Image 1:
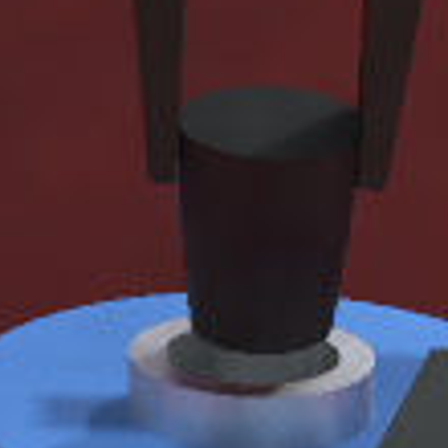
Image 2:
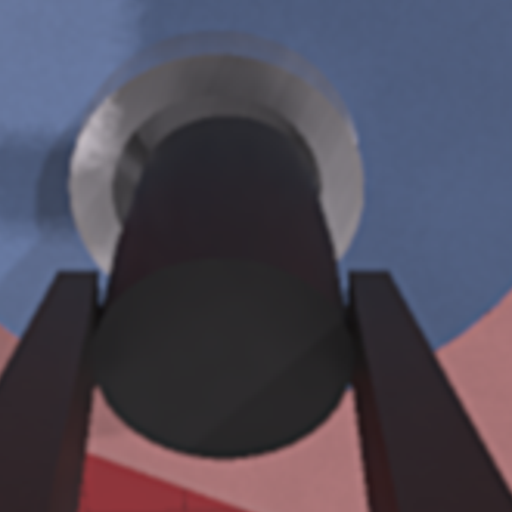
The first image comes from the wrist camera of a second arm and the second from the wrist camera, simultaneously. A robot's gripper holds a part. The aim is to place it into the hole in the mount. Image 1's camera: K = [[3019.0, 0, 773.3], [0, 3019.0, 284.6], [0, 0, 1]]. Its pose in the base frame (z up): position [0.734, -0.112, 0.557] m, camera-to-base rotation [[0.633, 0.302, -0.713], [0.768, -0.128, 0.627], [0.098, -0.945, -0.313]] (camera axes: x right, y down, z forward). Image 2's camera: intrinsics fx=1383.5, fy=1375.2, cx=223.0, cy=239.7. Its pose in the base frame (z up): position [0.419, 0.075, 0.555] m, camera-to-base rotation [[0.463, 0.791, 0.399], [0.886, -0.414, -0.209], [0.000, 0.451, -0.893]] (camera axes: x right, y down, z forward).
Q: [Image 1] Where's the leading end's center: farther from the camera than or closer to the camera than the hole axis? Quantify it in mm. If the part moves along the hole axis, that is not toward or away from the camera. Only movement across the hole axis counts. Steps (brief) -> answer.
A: Image 1: leading end at (261, 321), hole at (252, 353)
Image 2: leading end at (226, 191), hole at (216, 193)
Let g be the gap along the axis, d the offset away from image 1's camera, and s the offset to the right in image 1
s ≈ 0.8 mm
In image 1 it looks 3.5 mm out along the axis: 0.94 g + 0.35 d = 3.5
In image 2 it looks -0.1 mm out along the axis: 0.42 g - 0.91 d + 0.05 s = -0.1
Solving: g = 3.1 mm, d = 1.6 mm
Final answer: 1.6 mm farther

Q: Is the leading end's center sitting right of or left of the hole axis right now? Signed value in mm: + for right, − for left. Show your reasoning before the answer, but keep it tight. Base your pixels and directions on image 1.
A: Leading end at (261, 321), hole at (252, 353)
Gap along the axis ≈ 3.2 mm
Pushed straight in, it lands at (260, 348)
Its miss has a component of 7.4 px right
Scale that way ≈ 9.28 px/mm
Offset = 7.4 / 9.28 = 0.8 mm
Final answer: +0.8

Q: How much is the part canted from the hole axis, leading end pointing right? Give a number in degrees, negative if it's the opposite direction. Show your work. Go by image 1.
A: Leading end at (261, 321)
20 mm back along its center line: (268, 154)
If it were straight, that would be at (270, 146)
The difference has a component of 1.3 px left
At about 9.5 px/mm, that's 1.3 / 9.5 = 0.1 mm
Its rear end leans asin(0.1 / 20) = 0° that way
Final answer: 0

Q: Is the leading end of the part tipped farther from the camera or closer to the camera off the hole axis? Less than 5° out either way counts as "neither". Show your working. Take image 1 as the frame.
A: If it were straight, the part would be seen about 70° from end-on
It's seen about 63° from end-on
Its rear end leans 70 - 63 = 7° closer to the camera, so its leading end points farther from the camera
Final answer: Farther
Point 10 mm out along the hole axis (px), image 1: (256, 266)
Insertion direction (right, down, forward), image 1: [-0.10, 0.94, 0.31]
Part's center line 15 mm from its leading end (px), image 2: (224, 293)
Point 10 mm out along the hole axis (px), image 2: (216, 242)
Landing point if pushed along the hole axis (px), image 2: (226, 177)
